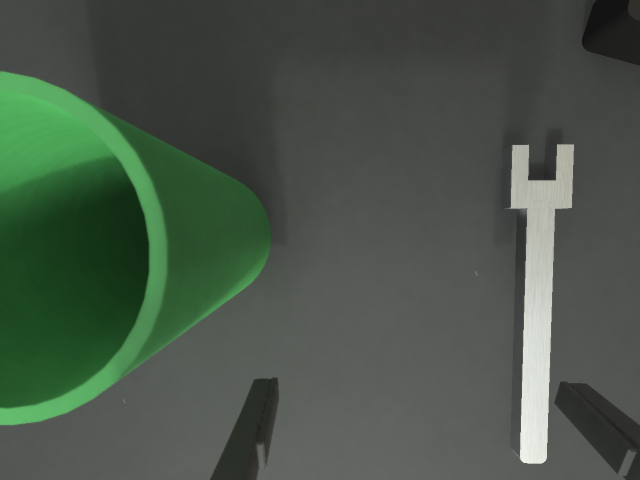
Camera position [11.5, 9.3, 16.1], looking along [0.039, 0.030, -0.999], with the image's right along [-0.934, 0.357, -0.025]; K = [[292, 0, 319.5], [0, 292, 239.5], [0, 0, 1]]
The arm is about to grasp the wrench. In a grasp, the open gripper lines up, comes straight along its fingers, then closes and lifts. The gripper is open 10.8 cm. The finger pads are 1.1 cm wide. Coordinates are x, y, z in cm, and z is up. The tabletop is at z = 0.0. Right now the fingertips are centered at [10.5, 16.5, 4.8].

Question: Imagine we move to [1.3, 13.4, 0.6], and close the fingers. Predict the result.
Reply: It's held firmly, and lifts cleanly.

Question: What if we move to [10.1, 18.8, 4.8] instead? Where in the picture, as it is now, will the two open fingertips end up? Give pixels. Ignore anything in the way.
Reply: [308, 437] and [585, 443]

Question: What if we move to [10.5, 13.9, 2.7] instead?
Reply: [265, 311] and [501, 312]

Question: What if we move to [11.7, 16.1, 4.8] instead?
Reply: [247, 388] and [523, 392]

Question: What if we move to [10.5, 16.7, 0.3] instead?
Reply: [292, 347] and [491, 349]

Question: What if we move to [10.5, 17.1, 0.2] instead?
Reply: [296, 352] and [494, 355]

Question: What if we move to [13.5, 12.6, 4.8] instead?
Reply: [171, 321] and [446, 324]

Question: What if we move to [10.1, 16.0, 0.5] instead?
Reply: [295, 333] and [497, 335]
